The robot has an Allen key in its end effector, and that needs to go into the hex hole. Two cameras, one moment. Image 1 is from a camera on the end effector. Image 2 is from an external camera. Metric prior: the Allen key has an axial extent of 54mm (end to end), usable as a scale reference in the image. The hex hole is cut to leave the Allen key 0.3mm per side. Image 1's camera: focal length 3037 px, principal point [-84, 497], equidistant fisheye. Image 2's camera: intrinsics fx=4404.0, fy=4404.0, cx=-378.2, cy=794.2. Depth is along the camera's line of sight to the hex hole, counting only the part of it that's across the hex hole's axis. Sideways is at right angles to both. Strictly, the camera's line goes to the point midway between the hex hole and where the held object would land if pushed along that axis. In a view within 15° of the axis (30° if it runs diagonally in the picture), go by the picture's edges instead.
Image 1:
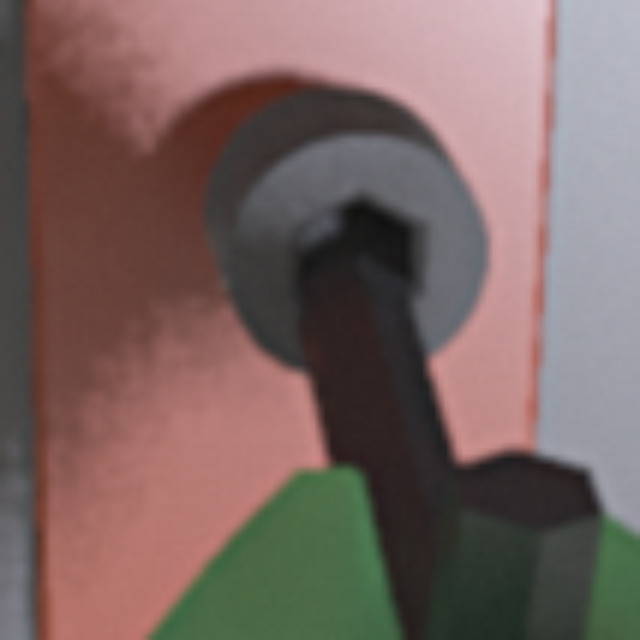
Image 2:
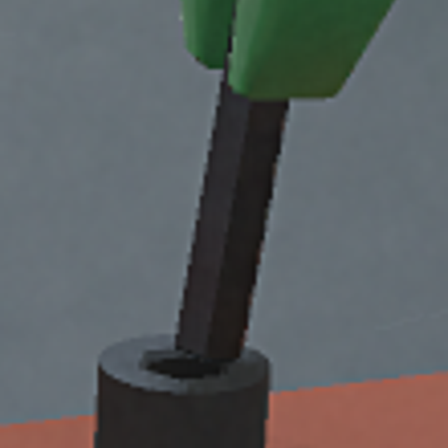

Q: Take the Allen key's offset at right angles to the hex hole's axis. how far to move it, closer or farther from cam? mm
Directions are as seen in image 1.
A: closer, 2 mm
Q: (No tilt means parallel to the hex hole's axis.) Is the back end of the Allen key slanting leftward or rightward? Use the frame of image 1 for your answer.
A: It slants leftward.
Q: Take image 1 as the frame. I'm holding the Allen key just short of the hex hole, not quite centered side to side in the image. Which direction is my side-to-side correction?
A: Rightward.
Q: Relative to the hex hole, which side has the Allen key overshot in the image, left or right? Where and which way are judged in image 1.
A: Left
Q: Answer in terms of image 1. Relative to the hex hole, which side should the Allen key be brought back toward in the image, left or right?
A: Right
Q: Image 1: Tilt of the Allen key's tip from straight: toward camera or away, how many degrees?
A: Toward, 4°
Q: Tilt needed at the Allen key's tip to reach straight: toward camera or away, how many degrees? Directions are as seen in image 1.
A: Away, 4°
